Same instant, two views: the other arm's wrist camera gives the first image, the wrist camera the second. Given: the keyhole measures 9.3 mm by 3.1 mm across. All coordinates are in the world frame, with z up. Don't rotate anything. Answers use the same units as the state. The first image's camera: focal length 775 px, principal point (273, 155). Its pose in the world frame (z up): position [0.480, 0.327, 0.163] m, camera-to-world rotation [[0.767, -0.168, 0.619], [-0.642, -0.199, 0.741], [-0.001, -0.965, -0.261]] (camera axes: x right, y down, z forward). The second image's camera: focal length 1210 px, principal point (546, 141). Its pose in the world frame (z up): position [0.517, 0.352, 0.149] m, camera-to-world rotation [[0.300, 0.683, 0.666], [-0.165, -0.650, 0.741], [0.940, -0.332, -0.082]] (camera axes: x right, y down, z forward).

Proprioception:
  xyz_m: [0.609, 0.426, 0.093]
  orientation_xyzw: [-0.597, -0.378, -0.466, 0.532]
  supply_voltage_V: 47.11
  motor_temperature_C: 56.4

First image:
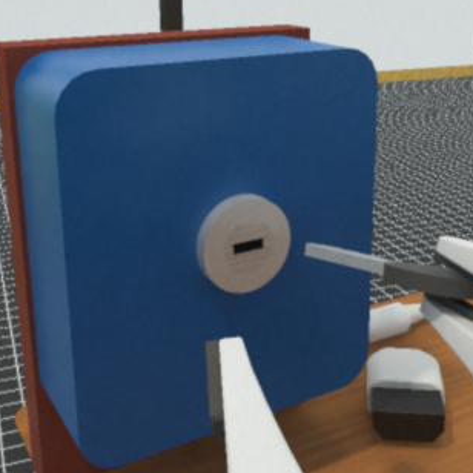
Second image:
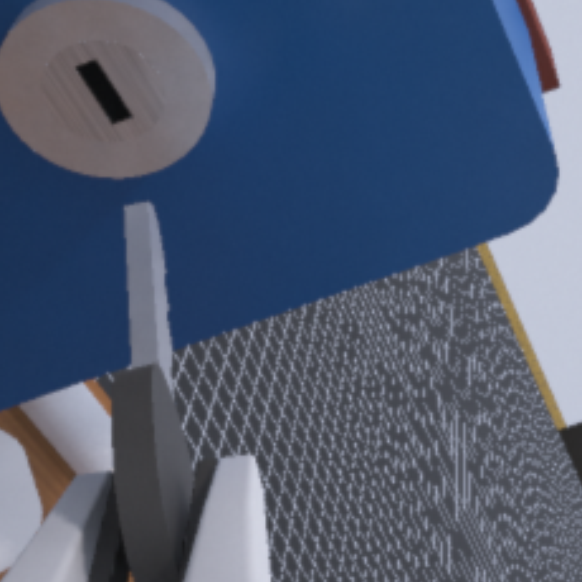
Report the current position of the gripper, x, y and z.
[0.609, 0.426, 0.093]
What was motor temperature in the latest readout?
56.4 C
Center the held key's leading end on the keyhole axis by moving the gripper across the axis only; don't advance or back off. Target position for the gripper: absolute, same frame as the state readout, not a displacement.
[0.596, 0.428, 0.093]
